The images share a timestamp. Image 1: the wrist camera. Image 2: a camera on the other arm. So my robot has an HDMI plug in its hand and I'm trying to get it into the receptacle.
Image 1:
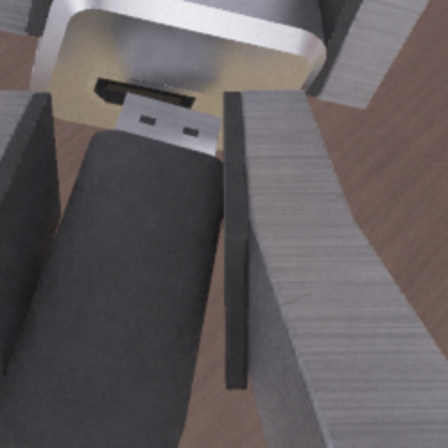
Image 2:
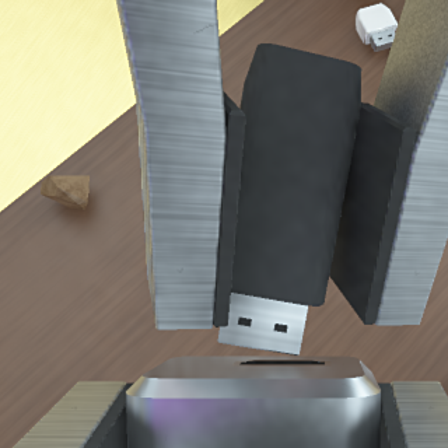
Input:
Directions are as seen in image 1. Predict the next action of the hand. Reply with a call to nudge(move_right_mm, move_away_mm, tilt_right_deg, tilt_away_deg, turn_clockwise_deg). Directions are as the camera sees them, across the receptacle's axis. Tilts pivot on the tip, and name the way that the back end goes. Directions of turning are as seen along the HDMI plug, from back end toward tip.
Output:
nudge(-4.3, 0.2, 10, 4, 7)
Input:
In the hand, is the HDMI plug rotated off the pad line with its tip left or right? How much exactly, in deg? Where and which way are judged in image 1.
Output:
Right, 9 degrees
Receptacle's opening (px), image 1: (143, 98)
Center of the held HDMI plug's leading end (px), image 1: (172, 114)
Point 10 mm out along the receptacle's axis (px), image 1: (139, 154)
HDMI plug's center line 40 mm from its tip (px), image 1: (97, 389)
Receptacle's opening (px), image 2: (282, 362)
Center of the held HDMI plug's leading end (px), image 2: (258, 347)
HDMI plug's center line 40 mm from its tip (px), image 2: (299, 112)
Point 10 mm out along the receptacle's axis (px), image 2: (282, 306)
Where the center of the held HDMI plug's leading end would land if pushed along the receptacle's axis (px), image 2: (258, 363)
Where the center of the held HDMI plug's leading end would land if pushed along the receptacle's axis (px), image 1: (172, 98)
